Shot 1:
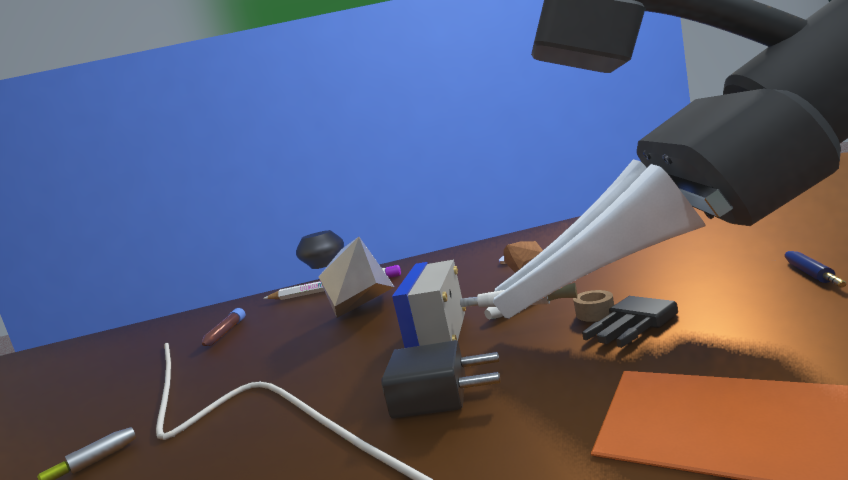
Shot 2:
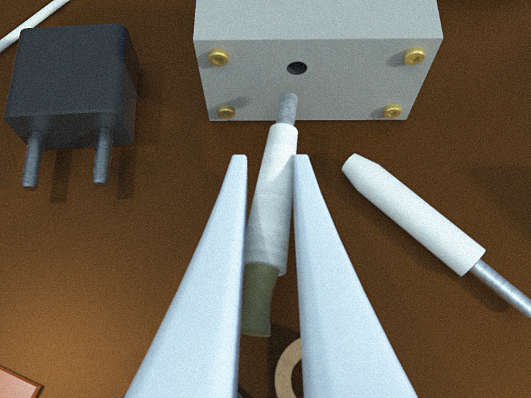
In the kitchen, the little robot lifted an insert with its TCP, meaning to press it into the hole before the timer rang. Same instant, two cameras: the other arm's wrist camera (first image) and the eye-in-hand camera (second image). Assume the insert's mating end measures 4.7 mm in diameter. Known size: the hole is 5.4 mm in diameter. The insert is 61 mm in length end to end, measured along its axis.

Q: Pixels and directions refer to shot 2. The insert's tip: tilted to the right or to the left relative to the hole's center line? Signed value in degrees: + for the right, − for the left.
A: 8
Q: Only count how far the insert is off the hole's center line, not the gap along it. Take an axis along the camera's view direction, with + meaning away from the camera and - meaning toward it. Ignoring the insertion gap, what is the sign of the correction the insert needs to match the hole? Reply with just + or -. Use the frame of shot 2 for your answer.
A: -
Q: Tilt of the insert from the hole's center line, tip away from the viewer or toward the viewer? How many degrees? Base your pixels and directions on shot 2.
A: away, 1 degree
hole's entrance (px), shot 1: (450, 293)
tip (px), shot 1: (461, 302)
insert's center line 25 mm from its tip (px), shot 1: (505, 298)
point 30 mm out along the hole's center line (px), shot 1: (504, 285)
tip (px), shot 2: (289, 97)
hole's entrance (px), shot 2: (297, 68)
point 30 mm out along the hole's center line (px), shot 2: (300, 172)
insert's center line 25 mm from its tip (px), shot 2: (275, 181)
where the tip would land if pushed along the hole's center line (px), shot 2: (288, 81)
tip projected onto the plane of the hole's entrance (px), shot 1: (452, 304)
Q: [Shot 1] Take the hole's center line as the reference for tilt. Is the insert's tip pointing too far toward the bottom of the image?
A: No
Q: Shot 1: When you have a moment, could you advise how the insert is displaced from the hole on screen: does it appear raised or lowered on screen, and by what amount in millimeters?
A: Lowered, 5.9 mm
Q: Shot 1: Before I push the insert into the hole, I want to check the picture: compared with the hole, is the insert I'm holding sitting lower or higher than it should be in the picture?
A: lower
